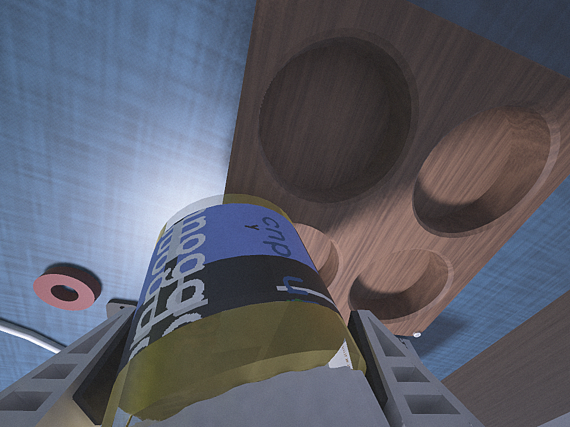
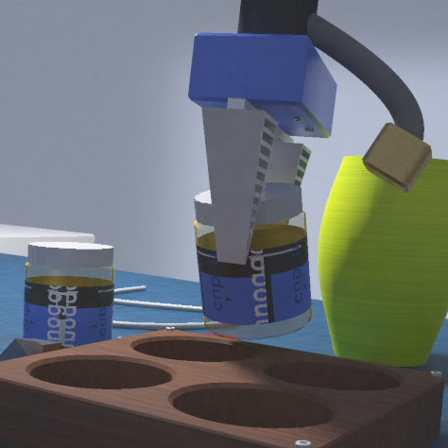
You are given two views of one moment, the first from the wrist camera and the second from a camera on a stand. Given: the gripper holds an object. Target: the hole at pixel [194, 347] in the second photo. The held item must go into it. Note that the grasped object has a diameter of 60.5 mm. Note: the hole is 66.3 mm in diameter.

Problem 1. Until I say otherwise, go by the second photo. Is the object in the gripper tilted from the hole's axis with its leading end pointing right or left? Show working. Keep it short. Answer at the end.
Leading end at (257, 321)
30 mm back along its center line: (253, 270)
If it were straight, that would be at (261, 268)
The difference has a component of 8.0 px left
At about 1.81 px/mm, that's 8.0 / 1.81 = 4.4 mm
Its rear end leans asin(4.4 / 30) = 8° that way, so its leading end points right
Answer: Right
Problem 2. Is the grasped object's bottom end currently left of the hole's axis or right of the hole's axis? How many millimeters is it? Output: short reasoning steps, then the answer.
Leading end at (257, 321), hole at (194, 347)
Gap along the axis ≈ 13.8 mm
Pushed straight in, it lands at (256, 346)
Its miss has a component of 62.0 px right
Scale that way ≈ 1.81 px/mm
Offset = 62.0 / 1.81 = 34.3 mm
Answer: Right, 34.3 mm
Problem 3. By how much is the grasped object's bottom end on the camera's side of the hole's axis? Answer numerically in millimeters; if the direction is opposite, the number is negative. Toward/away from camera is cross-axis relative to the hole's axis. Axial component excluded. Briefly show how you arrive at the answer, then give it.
The second photo: leading end at (257, 321), hole at (194, 347)
The first photo: leading end at (232, 249), hole at (284, 272)
Let g be the gap along the axis, d the offset away from the second photo's camera, and s the offset to the right in the second photo
s ≈ 34.3 mm
In the second photo it looks 16.7 mm out along the axis: 0.98 g + 0.19 d - 0.01 s = 16.7
In the first photo it looks -22.9 mm across the axis (right is positive): -0.99 d - 0.16 s = -22.9
Solving: g = 14.0 mm, d = 17.6 mm
Answer: -17.6
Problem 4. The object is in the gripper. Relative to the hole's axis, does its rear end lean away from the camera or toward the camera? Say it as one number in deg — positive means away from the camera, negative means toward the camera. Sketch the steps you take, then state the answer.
If it were straight, the object would be seen about 81° from end-on
It's seen about 71° from end-on
Its rear end leans 81 - 71 = 10° toward the camera, so its leading end points away from the camera
Answer: -10
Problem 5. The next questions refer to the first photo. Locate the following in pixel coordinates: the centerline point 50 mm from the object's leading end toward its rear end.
(247, 373)
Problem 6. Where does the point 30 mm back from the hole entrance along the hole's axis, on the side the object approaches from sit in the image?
(289, 318)
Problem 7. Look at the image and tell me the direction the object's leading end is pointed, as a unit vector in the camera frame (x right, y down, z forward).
[-0.28, -0.55, 0.79]
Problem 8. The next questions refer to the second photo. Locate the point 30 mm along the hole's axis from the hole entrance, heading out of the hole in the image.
(197, 293)
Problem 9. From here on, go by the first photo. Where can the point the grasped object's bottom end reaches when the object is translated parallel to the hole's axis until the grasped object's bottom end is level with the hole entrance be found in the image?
(235, 232)
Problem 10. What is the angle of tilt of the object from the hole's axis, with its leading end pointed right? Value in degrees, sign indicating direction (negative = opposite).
-12
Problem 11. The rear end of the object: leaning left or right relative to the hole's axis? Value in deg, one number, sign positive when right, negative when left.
+12
